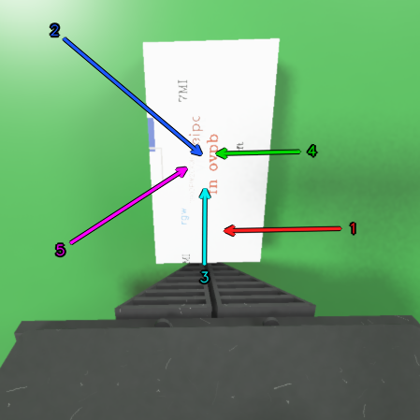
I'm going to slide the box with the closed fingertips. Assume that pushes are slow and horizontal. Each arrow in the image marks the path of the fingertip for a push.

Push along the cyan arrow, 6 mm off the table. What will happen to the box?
It slides along with almost no turn.
